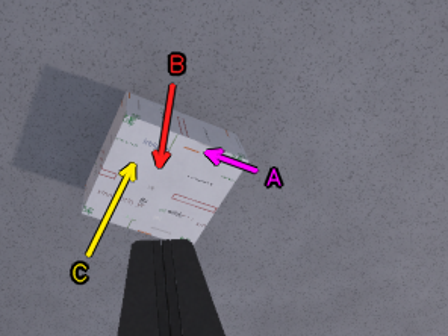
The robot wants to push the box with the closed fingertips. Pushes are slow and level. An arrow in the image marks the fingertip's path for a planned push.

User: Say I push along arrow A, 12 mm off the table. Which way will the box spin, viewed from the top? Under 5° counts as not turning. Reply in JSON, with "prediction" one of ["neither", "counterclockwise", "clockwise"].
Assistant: {"prediction": "counterclockwise"}
